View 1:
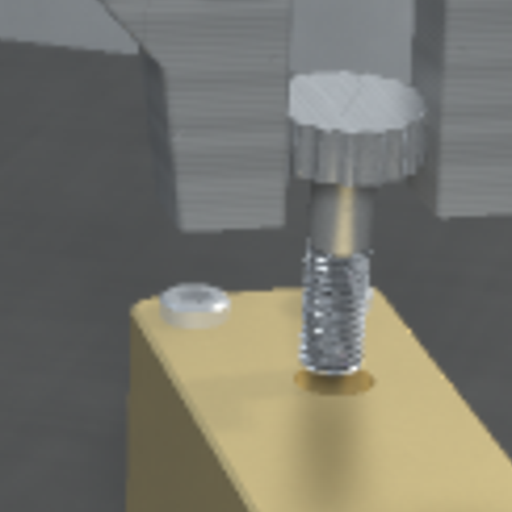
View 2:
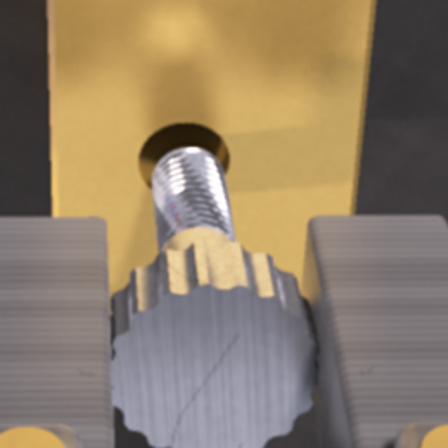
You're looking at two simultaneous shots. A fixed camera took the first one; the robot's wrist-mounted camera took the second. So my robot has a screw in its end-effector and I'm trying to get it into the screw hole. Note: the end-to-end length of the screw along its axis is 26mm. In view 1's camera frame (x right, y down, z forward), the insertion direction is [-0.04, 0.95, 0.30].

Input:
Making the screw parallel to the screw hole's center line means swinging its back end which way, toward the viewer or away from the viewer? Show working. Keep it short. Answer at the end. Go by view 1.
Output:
Leading end at (330, 362)
20 mm back along its center line: (344, 165)
If it were straight, that would be at (339, 160)
The difference has a component of 4.8 px toward the viewer
At about 3.72 px/mm, that's 4.8 / 3.72 = 1.3 mm
Its back end leans asin(1.3 / 20) = 4° that way, so its leading end points away from the viewer
Final answer: Away

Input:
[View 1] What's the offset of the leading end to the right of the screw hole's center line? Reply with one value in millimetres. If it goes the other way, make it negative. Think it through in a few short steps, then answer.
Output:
Leading end at (330, 362), screw hole at (334, 380)
Gap along the axis ≈ 1.5 mm
Pushed straight in, it lands at (330, 377)
Its miss has a component of 4.6 px to the left
Scale that way ≈ 10.84 px/mm
Offset = 4.6 / 10.84 = 0.4 mm
Final answer: -0.4

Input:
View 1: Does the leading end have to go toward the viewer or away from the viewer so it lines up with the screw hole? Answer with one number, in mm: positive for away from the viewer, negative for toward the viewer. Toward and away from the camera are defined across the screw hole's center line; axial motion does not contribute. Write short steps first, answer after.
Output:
View 1: leading end at (330, 362), screw hole at (334, 380)
View 2: leading end at (188, 177), screw hole at (183, 161)
Let g be the gap along the axis, d the offset away from view 1's camera, and s the offset to the right in view 1
s ≈ -0.4 mm
In view 1 it looks 1.6 mm out along the axis: 0.92 g + 0.39 d = 1.6
In view 2 it looks 1.3 mm out along the axis: 0.55 g + 0.76 d - 0.34 s = 1.3
Solving: g = 1.6 mm, d = 0.4 mm
Final answer: -0.4

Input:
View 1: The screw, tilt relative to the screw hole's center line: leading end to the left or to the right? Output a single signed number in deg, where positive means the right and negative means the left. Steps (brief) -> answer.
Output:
Leading end at (330, 362)
20 mm back along its center line: (344, 165)
If it were straight, that would be at (339, 160)
The difference has a component of 5.3 px to the right
At about 11.08 px/mm, that's 5.3 / 11.08 = 0.5 mm
Its back end leans asin(0.5 / 20) = 1° that way, so its leading end points to the left
Final answer: -1

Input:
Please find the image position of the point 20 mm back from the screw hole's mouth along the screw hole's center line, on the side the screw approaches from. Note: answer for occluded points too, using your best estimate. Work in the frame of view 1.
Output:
(343, 177)

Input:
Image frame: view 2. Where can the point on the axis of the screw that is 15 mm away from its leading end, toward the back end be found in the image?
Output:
(201, 280)

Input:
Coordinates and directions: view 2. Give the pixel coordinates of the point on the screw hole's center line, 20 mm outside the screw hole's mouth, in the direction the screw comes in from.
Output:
(202, 315)

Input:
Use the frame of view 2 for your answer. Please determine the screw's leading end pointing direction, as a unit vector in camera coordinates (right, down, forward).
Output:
[-0.01, -0.48, 0.88]

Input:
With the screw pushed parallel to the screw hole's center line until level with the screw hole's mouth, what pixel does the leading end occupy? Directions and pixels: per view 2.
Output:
(186, 167)

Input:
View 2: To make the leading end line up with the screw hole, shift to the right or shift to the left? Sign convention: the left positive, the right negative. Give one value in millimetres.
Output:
0.2
